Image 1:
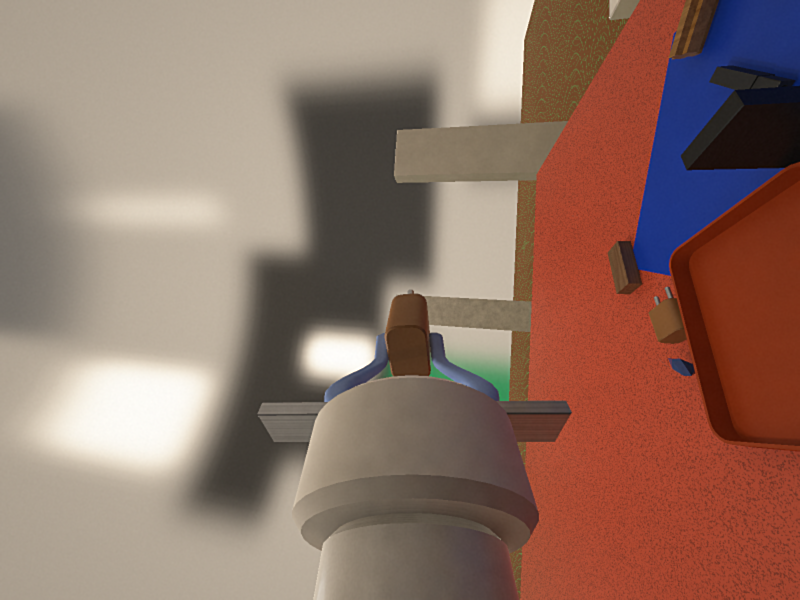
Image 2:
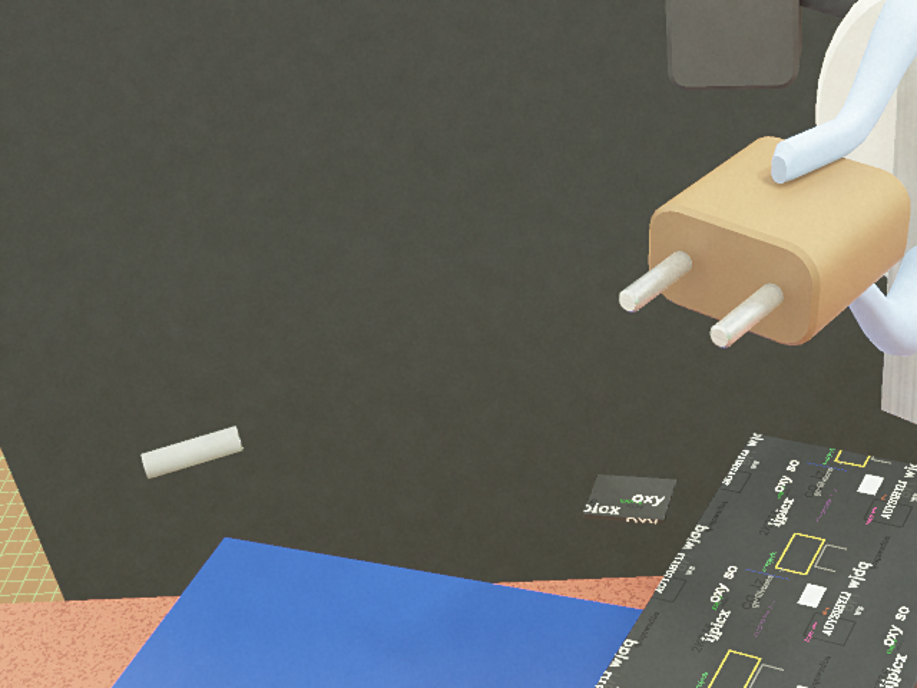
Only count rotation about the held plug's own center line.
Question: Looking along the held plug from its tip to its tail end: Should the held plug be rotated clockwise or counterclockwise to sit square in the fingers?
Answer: counterclockwise

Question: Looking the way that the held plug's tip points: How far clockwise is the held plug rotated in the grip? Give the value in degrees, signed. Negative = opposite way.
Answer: -6
